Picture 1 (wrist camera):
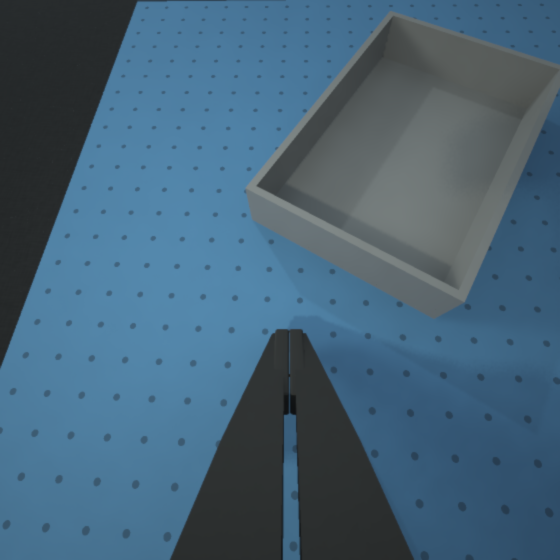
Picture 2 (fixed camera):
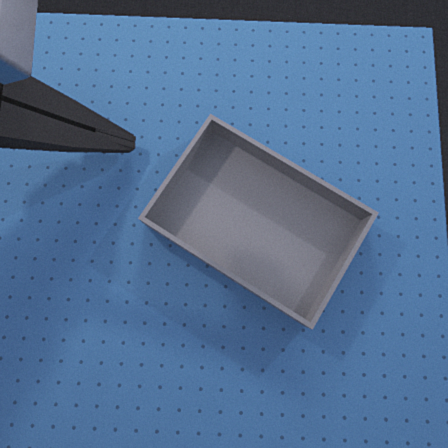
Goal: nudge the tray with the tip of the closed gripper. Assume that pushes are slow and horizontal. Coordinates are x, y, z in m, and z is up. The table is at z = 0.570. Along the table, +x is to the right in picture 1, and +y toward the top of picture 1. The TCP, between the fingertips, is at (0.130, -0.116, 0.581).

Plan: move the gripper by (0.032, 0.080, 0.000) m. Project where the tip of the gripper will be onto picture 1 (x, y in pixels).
(343, 196)

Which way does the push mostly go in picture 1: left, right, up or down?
up

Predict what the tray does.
It slides, and turns clockwise by about 5° (seen from above).
